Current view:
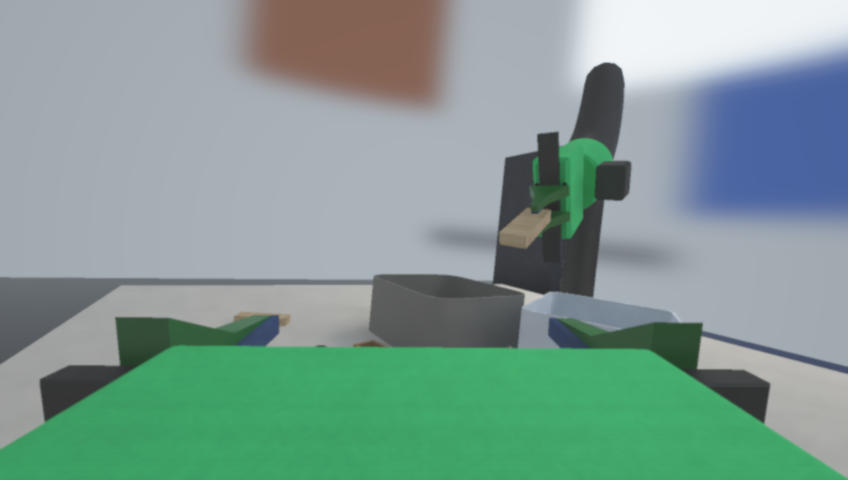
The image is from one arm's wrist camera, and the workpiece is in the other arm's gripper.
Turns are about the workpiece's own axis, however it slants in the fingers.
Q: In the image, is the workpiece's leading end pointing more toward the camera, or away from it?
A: toward
